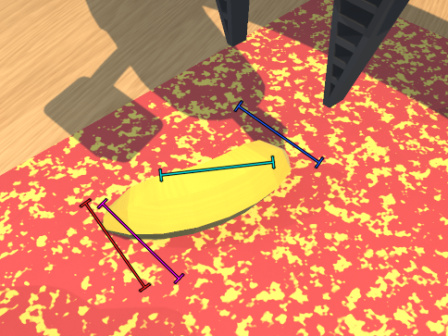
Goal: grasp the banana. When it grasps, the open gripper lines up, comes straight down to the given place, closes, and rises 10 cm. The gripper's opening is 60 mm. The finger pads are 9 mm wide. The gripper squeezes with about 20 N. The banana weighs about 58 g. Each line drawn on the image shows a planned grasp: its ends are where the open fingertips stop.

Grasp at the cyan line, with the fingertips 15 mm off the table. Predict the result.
A finger hits the banana on the way in.
